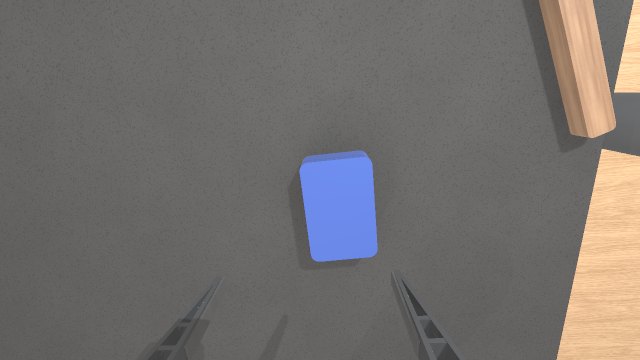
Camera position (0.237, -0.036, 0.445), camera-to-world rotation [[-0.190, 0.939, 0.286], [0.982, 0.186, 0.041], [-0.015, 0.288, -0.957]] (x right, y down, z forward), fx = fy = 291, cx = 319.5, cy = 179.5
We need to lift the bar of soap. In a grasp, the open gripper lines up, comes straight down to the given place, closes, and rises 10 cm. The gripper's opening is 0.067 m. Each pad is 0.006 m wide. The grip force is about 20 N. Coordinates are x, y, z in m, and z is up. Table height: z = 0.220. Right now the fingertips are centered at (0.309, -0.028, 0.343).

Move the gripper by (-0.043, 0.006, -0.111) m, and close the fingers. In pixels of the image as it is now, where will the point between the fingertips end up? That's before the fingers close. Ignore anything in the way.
(334, 137)

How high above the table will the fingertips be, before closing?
0.012 m

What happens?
The fingers miss it, and close on air.

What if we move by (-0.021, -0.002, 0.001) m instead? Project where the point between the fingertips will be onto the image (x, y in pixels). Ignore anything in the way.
(312, 234)

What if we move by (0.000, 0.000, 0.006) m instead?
(306, 288)
